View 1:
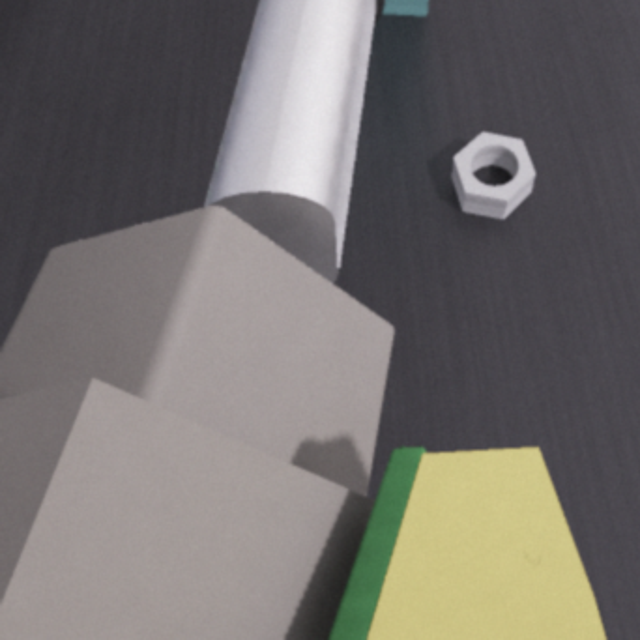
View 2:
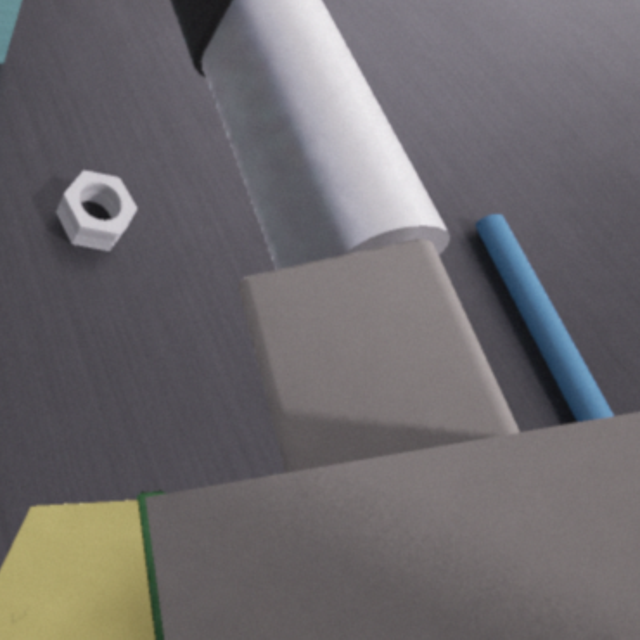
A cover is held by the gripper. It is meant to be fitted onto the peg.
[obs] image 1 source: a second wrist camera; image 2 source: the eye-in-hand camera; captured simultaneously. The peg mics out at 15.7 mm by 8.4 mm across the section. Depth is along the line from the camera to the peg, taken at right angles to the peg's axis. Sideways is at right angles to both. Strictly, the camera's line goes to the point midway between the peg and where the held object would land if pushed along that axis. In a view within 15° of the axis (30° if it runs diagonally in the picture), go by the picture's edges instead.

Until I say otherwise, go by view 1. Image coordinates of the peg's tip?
(274, 249)

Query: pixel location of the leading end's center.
(239, 291)

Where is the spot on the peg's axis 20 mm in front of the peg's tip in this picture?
(205, 593)

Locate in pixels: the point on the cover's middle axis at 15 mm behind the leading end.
(160, 544)

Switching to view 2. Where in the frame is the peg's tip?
(367, 278)

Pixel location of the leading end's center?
(341, 317)

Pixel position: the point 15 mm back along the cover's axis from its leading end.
(422, 551)

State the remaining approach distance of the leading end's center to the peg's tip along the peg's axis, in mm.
2.0 mm

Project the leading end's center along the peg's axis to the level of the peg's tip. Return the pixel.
(331, 292)

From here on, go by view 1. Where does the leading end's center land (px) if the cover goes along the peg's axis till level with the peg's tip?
(245, 263)

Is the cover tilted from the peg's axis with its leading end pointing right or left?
right

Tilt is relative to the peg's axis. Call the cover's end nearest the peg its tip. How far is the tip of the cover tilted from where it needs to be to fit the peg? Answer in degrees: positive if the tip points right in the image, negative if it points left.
+4.4°

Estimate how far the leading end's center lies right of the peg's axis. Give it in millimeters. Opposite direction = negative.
-1.7

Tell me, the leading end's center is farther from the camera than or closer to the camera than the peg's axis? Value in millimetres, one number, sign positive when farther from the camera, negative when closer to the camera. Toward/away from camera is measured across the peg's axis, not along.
2.4

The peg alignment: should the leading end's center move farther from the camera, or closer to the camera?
closer

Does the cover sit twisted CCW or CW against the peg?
It sits twisted 32.3° CCW.

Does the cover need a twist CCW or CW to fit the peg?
It needs a 32.3° twist CW.

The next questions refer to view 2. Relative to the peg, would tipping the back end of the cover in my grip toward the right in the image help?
Yes

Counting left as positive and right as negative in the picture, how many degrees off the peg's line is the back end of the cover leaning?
3.2°
